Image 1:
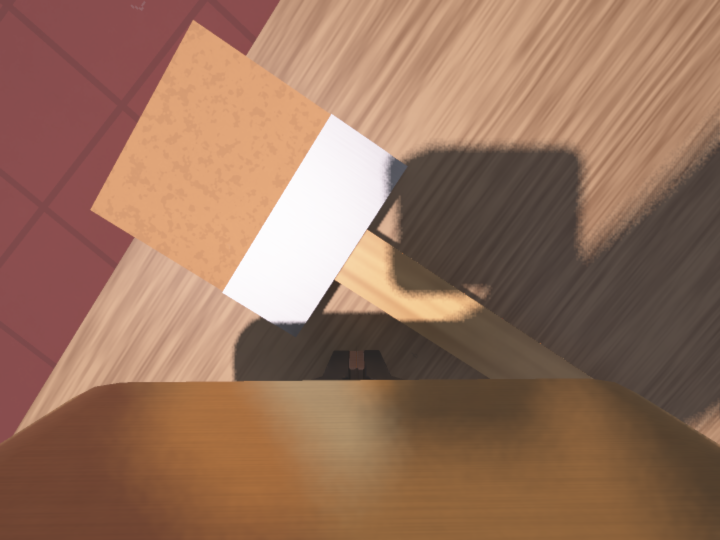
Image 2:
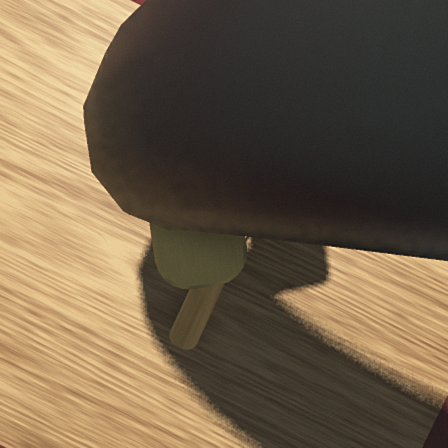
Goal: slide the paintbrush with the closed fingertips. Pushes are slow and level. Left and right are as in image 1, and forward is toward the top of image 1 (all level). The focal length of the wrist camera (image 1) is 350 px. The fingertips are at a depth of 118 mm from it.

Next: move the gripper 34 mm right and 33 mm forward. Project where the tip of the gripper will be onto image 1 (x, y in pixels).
(459, 277)

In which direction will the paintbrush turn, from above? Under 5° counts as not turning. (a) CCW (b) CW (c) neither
a
